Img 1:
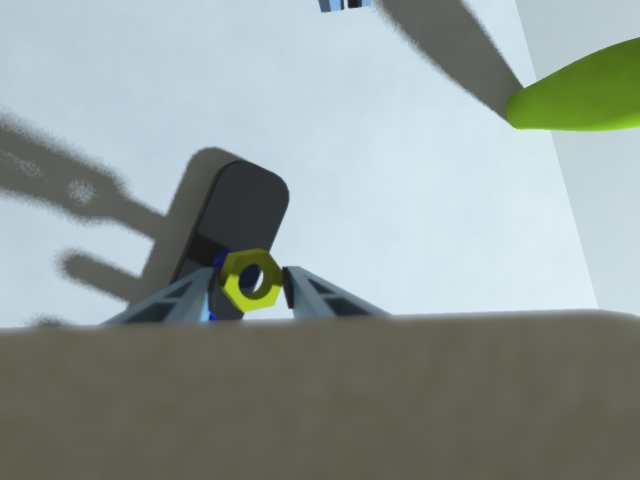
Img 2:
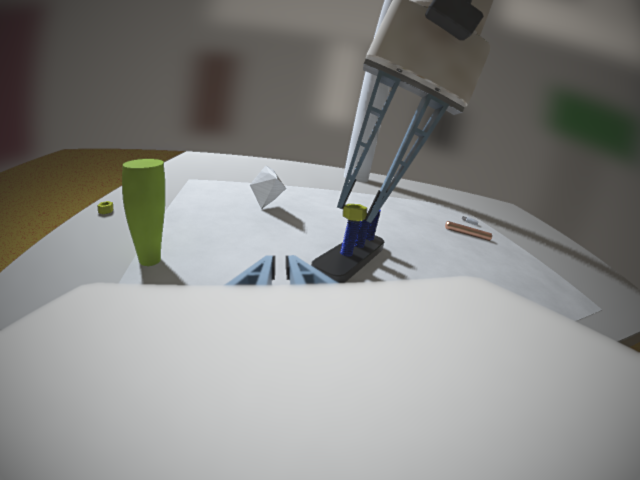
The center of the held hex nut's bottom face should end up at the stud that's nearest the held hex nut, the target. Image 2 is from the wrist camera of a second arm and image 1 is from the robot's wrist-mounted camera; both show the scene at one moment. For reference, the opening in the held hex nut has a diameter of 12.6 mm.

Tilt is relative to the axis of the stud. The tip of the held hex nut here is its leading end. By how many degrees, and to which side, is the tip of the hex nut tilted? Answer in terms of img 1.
6° to the left

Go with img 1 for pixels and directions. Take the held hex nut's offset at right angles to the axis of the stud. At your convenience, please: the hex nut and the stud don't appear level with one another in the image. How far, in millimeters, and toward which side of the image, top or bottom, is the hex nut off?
Toward the bottom, 0.9 mm

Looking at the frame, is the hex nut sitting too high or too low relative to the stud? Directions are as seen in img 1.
Too low
